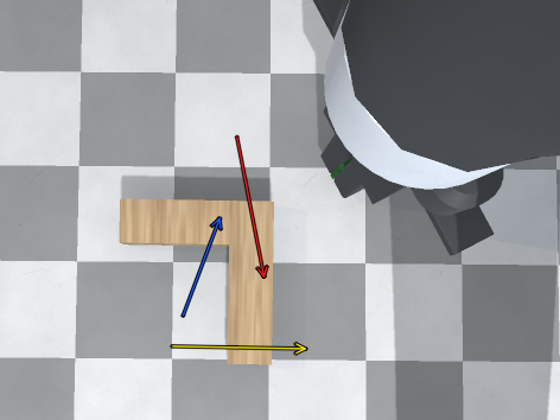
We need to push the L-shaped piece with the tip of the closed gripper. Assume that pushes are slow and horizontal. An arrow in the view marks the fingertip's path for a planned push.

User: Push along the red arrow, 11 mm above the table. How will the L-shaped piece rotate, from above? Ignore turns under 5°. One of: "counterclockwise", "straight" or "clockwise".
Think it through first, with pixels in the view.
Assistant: The push goes from (236, 136) to (264, 276).
In the view, it goes mostly down.
The center of mass is at (220, 258).
The push's line passes right of the center of mass.
Pushing down, right of the center of mass, turns it clockwise.
Answer: clockwise
